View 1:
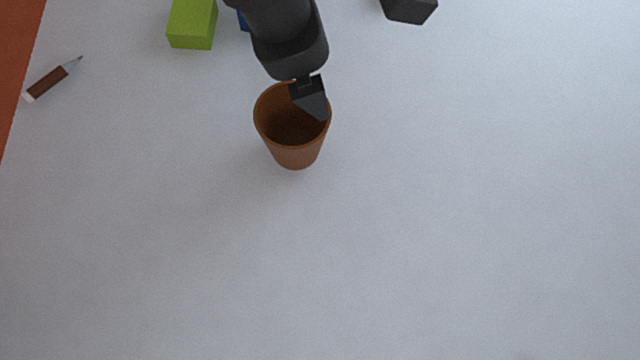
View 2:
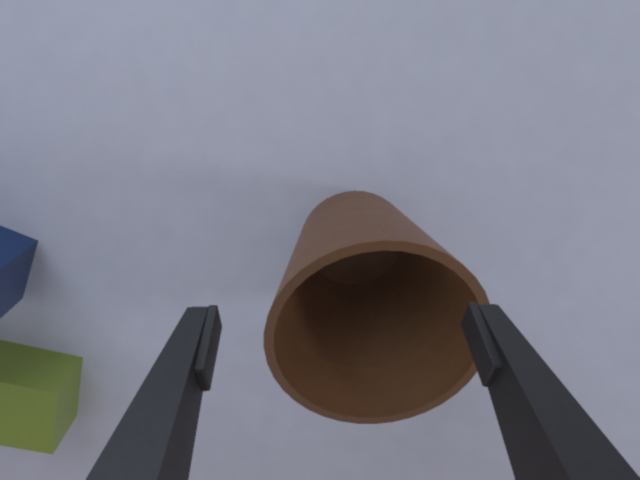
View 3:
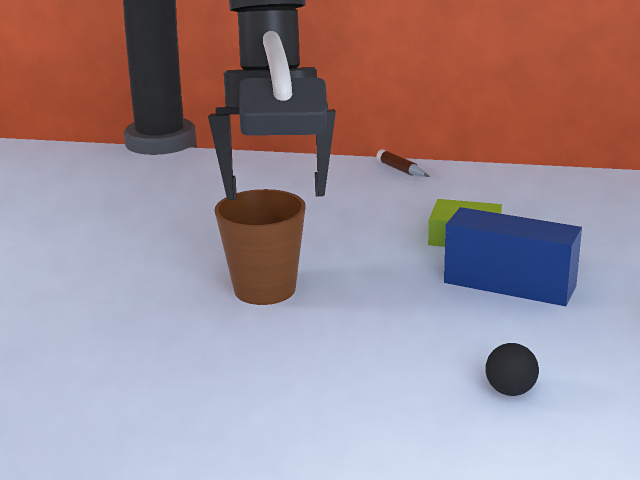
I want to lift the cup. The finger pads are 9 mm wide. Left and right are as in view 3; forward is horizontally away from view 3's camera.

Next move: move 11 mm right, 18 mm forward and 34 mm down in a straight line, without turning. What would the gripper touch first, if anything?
Nothing
